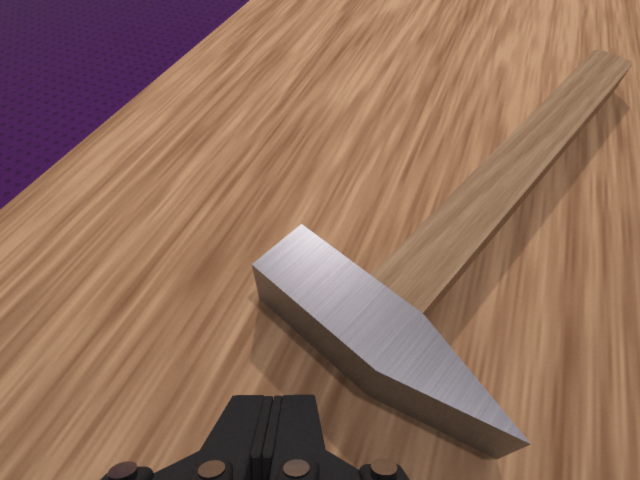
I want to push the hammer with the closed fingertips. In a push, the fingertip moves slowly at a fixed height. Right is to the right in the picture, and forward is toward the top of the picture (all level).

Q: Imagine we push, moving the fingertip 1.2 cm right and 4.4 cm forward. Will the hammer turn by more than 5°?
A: Yes

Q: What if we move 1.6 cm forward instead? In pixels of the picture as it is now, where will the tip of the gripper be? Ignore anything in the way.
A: (277, 360)
